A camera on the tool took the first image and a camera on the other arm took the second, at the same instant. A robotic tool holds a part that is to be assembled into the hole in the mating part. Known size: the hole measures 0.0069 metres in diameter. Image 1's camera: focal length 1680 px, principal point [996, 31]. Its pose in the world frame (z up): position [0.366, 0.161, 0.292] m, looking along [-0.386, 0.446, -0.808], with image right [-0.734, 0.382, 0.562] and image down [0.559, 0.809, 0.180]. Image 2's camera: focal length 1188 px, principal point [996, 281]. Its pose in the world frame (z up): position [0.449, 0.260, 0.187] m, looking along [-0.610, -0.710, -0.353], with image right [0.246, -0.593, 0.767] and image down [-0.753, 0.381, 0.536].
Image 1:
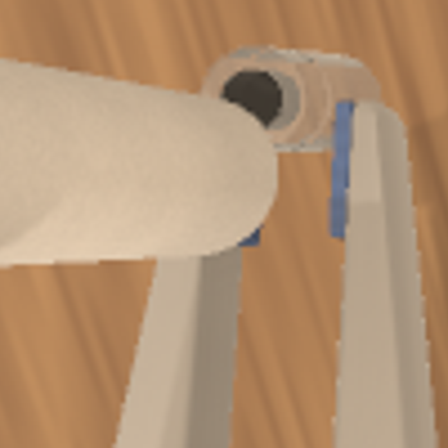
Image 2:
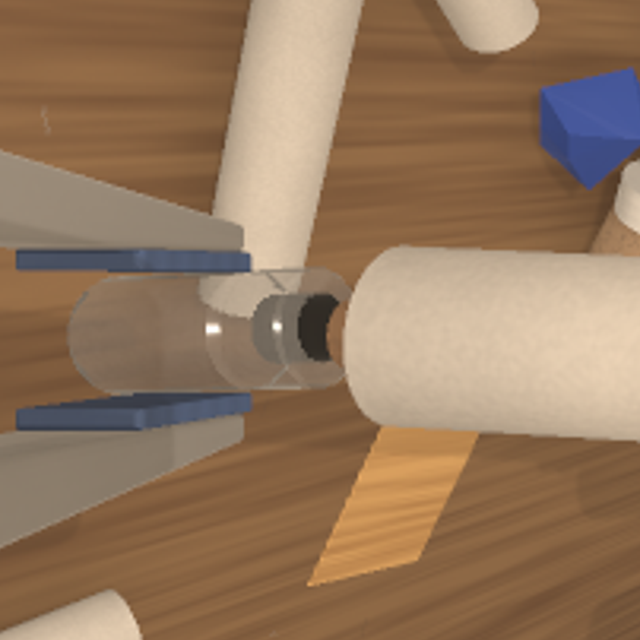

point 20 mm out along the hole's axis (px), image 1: [157, 97]
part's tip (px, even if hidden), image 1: [216, 177]
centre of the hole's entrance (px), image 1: [251, 100]
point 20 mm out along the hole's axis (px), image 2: [512, 319]
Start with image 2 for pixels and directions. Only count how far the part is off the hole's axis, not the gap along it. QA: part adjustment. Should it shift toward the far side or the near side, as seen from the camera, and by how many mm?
Far side, 8.2 mm
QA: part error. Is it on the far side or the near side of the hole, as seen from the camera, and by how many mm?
Near side, 8.2 mm
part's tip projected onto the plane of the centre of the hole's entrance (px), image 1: [255, 174]
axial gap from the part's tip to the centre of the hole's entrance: 9.0 mm
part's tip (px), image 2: [349, 333]
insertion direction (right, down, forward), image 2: [-0.99, 0.04, 0.15]
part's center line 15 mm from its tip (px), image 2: [508, 341]
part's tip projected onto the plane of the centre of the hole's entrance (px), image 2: [259, 336]
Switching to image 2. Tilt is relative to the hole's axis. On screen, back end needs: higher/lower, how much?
Higher, 5°
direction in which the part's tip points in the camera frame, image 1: [-0.07, 0.11, 0.99]
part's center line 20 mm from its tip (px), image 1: [131, 171]
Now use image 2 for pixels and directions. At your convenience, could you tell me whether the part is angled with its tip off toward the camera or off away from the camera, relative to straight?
Toward
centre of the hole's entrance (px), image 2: [323, 327]
